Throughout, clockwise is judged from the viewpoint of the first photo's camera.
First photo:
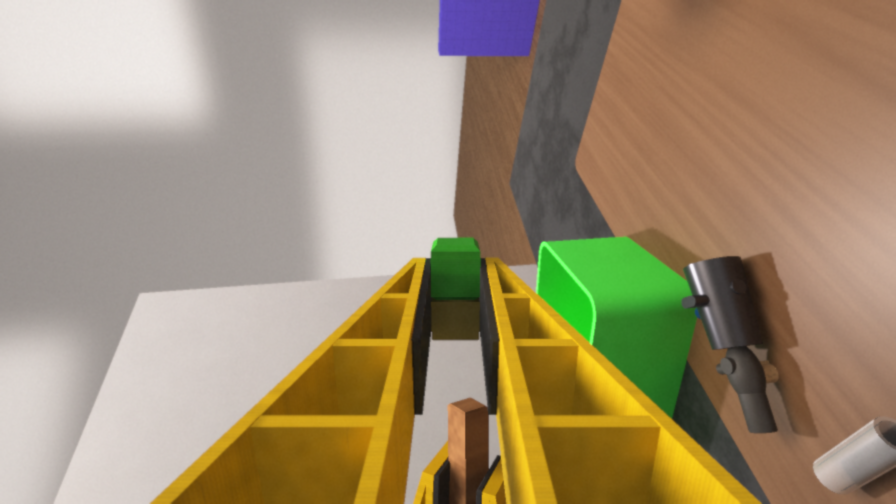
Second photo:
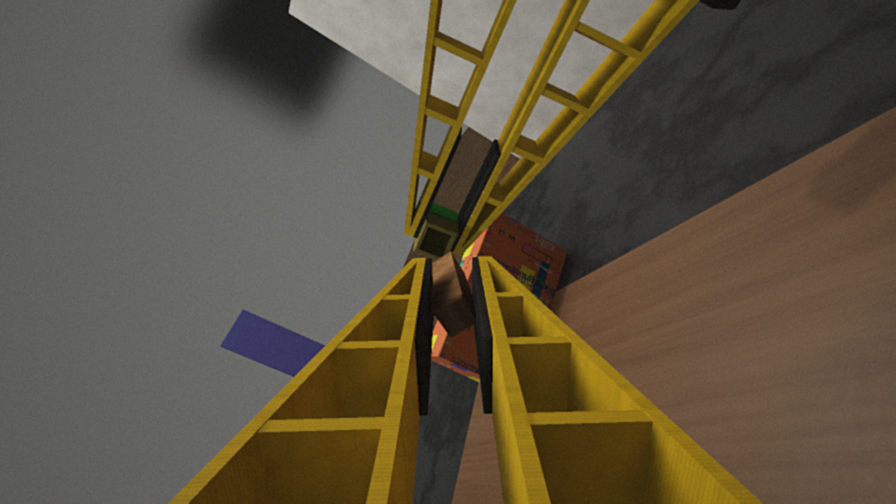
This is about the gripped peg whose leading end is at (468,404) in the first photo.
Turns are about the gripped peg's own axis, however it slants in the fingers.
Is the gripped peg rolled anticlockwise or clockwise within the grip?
Clockwise
